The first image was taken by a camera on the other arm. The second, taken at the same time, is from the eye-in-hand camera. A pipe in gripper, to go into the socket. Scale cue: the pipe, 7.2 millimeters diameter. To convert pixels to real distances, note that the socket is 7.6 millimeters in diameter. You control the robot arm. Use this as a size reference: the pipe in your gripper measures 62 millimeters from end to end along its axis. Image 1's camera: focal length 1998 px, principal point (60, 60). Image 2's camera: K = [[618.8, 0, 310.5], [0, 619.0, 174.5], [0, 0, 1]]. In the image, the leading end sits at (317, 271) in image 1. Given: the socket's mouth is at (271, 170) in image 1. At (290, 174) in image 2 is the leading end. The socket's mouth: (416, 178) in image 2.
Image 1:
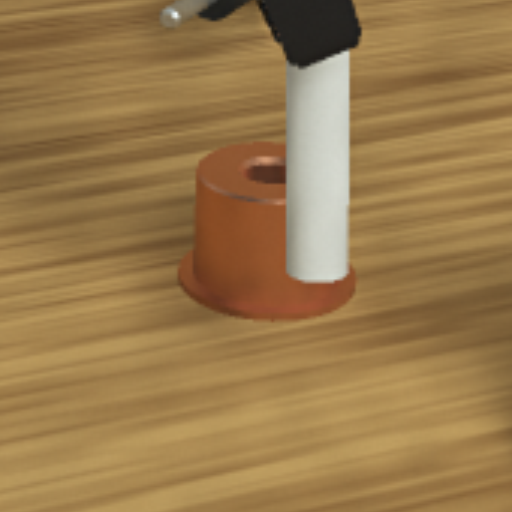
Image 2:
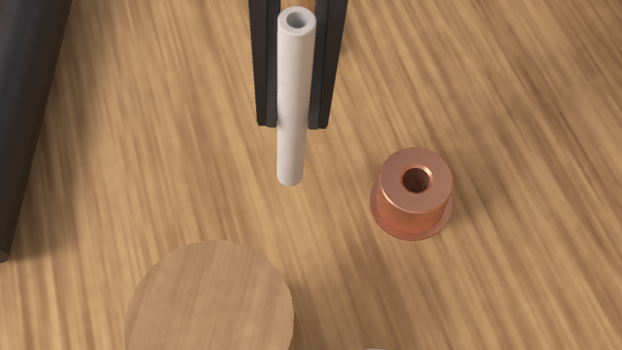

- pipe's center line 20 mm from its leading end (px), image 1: (318, 107)
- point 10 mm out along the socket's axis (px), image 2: (420, 162)
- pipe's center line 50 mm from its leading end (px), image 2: (295, 59)
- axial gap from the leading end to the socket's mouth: 2.1 mm
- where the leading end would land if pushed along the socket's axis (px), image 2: (290, 178)
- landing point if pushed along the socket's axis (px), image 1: (316, 287)
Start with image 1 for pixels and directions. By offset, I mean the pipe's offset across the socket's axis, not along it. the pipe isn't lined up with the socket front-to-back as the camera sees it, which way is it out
forward, toward the camera
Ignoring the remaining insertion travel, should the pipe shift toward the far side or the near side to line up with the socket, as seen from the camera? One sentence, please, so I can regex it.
It should shift toward the far side.
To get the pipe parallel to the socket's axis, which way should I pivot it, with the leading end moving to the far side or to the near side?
far side
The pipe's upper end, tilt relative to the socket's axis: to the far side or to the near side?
far side
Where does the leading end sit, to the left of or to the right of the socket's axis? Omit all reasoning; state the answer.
right
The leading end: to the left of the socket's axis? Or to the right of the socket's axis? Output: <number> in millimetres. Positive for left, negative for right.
-6.3
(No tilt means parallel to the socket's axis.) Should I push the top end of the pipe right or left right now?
Right
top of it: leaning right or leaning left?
left
